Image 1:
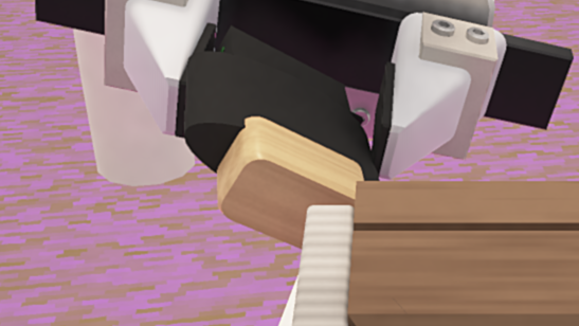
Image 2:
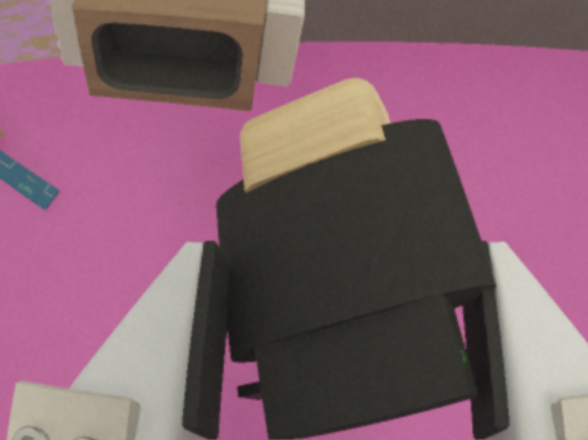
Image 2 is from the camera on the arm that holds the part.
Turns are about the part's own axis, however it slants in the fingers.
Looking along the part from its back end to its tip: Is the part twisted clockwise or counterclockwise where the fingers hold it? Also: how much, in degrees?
Counterclockwise, 21 degrees
